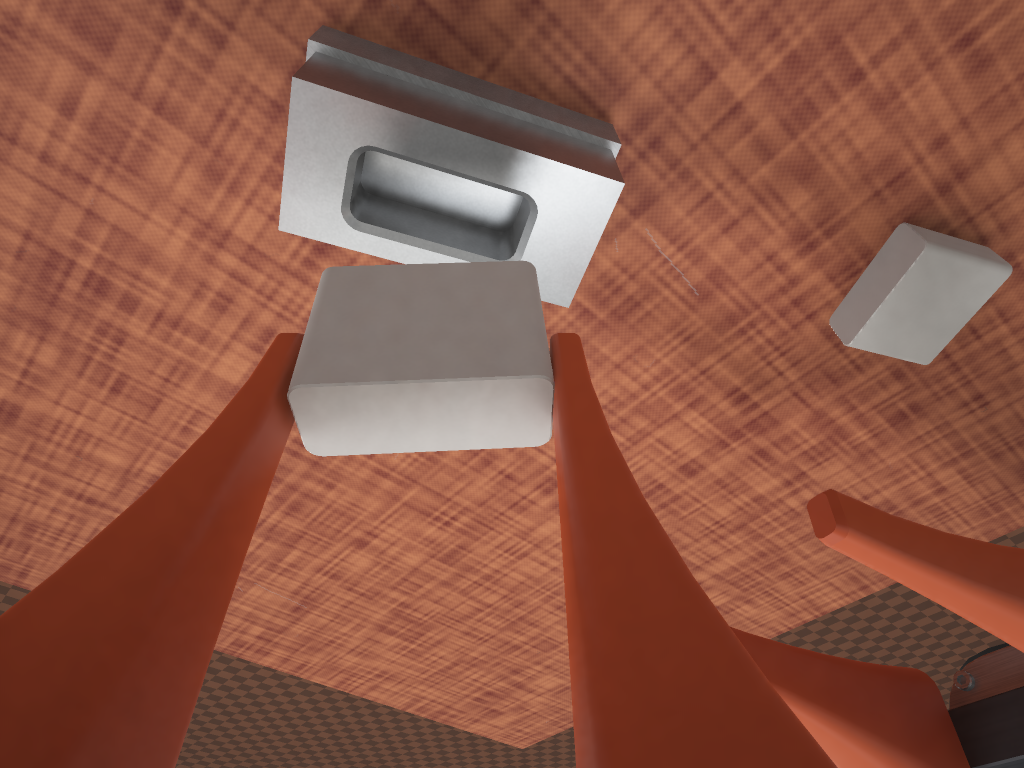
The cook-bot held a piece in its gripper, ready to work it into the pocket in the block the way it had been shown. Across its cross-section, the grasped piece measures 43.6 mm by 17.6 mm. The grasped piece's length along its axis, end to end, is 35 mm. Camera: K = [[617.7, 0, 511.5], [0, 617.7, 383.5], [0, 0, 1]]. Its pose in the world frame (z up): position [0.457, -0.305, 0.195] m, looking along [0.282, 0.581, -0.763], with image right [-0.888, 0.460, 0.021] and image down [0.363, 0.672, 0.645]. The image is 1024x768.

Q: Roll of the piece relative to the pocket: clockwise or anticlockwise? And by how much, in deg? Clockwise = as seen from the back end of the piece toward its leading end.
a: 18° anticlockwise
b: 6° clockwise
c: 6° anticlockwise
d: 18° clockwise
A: a
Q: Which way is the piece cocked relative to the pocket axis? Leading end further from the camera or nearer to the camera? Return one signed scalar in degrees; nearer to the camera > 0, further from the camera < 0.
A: 3
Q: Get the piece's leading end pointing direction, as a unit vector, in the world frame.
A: [0.01, -0.07, -1.00]
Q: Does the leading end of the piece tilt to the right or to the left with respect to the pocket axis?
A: left
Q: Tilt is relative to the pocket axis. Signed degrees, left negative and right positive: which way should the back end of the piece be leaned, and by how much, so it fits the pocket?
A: -3°
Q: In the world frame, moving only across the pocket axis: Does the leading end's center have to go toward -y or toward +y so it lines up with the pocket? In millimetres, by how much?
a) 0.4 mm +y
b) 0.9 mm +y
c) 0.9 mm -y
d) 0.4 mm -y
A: c
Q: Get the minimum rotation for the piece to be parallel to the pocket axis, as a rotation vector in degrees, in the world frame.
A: [4, 1, 0]
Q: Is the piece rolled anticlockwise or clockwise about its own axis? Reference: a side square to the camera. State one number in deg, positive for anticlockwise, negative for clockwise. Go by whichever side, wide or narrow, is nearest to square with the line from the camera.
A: 7
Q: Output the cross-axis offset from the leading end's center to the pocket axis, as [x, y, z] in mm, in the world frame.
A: [0.8, -0.9, 0.0]
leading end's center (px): (432, 298)
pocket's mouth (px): (440, 212)
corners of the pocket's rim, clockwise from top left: (358, 149), (535, 202), (511, 267), (346, 221)
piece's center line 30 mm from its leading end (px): (427, 398)
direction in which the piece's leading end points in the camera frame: [-0.06, -0.69, 0.72]
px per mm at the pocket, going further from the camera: 3.6
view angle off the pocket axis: 25°
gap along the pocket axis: 41.2 mm
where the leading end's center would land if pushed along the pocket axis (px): (444, 213)
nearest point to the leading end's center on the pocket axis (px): (426, 297)
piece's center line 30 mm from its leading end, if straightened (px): (419, 391)
